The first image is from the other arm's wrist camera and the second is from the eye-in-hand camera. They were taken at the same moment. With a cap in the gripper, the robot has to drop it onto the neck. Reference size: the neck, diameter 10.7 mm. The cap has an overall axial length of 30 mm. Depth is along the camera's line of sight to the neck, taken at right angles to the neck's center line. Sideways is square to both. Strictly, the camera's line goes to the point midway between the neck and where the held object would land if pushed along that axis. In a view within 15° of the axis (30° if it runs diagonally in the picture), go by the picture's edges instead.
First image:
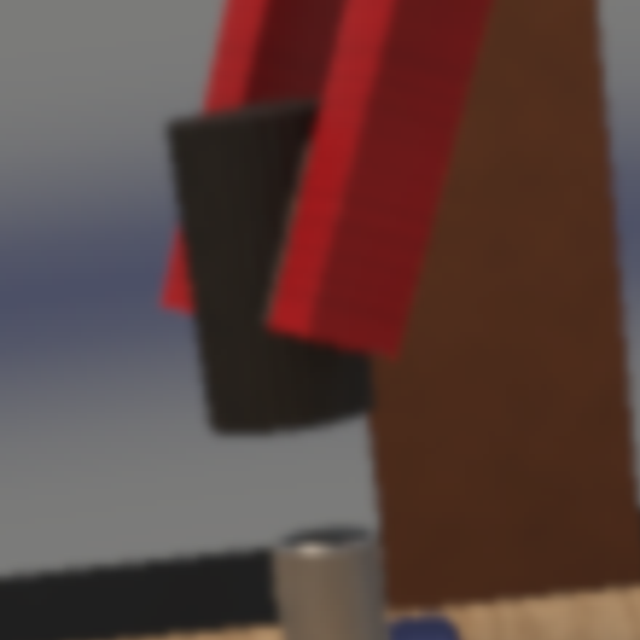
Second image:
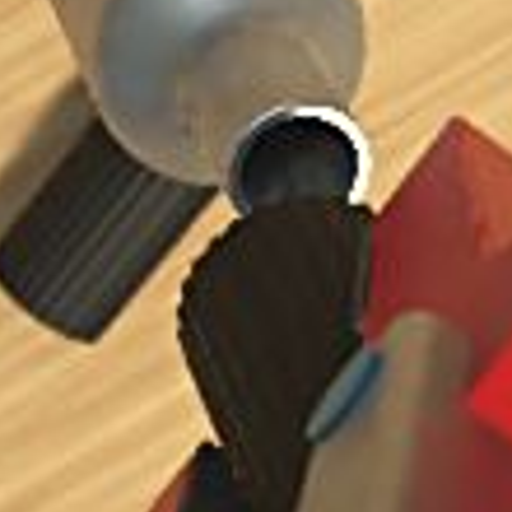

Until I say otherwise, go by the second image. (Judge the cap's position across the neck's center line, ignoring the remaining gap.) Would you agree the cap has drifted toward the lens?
No
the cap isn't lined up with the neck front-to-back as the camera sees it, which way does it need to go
forward, toward the camera
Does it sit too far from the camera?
Yes.
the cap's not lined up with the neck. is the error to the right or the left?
to the left
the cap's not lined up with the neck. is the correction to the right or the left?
to the right
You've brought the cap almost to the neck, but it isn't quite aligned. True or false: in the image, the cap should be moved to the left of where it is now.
False
